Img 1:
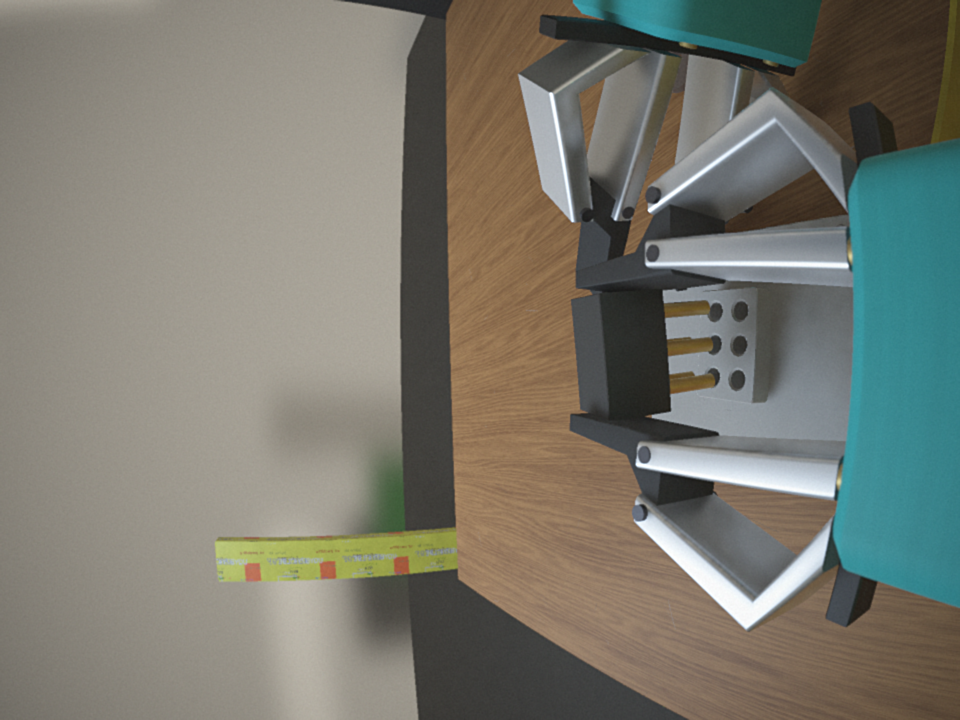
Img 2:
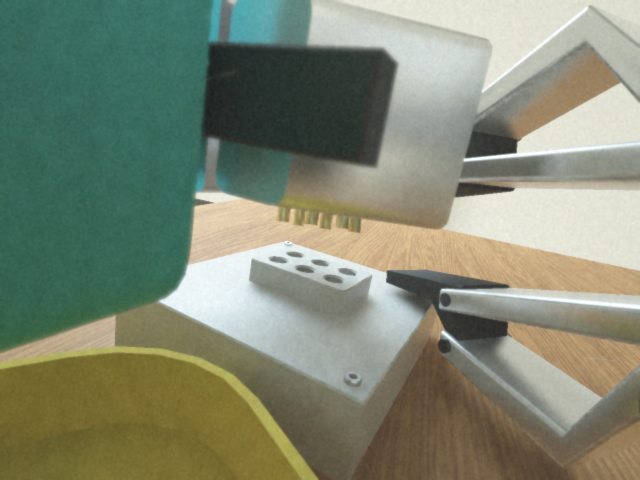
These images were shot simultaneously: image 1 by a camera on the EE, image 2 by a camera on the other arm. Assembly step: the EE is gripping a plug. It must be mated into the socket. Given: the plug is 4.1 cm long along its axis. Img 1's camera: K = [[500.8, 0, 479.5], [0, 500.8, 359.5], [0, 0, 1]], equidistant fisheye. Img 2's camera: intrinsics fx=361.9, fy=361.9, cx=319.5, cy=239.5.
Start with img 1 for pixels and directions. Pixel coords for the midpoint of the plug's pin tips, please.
[699, 343]
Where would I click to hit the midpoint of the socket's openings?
[726, 344]
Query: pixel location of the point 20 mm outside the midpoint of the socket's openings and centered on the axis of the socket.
[688, 341]
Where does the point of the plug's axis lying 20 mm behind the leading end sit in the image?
[648, 349]
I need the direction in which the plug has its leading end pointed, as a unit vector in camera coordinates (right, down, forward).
[0.98, -0.11, 0.14]
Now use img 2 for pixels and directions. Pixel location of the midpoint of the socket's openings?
[313, 265]
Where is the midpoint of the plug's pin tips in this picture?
[318, 226]
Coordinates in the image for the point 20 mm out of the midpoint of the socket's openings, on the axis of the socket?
[322, 214]
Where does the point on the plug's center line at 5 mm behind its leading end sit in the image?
[320, 213]
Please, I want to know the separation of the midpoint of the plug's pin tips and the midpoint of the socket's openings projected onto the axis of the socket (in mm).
15.2
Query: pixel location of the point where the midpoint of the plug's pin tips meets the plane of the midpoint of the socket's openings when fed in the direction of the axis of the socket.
[311, 265]
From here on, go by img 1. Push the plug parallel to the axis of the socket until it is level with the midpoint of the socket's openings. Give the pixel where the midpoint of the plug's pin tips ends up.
[727, 345]
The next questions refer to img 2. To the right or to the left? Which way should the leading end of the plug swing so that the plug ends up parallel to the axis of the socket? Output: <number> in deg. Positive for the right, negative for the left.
-1
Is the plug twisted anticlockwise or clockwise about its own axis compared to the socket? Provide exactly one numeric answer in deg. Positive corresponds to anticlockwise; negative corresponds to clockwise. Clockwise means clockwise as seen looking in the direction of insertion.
1
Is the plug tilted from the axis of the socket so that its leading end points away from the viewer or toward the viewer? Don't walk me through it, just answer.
Toward
